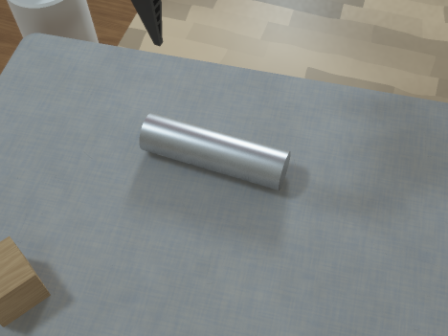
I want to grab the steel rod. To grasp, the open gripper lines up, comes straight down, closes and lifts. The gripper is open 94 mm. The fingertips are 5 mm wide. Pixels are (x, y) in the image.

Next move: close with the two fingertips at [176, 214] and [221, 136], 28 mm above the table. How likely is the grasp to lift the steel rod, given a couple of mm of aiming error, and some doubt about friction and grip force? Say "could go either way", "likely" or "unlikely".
unlikely
